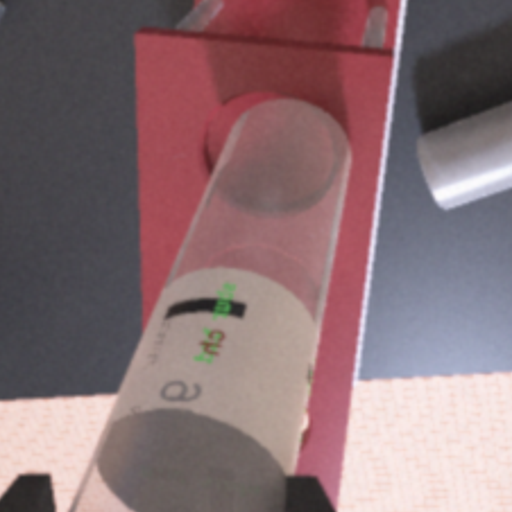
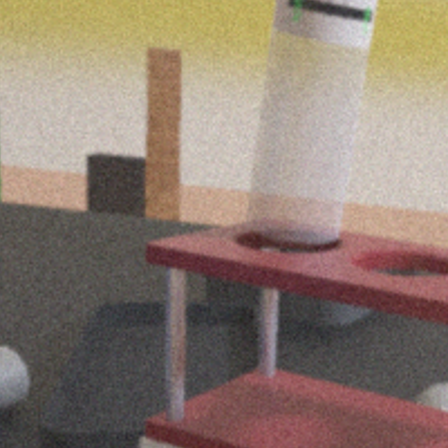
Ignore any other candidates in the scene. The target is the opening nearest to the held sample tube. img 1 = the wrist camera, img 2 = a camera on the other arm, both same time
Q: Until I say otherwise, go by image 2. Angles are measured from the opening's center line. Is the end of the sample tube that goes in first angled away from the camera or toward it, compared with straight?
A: away

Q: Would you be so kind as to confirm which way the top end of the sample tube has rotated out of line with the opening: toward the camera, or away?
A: Toward

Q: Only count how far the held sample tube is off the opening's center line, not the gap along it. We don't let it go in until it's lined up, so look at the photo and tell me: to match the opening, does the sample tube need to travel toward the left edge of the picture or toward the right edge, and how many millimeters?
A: Toward the left edge, 1 mm

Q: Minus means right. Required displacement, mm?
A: 1 mm

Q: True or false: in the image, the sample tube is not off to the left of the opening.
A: True

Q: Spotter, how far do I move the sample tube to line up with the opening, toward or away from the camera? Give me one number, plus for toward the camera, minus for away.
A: +6 mm

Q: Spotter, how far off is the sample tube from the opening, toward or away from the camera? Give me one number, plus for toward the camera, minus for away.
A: -6 mm

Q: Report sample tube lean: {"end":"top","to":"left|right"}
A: {"end":"top","to":"right"}
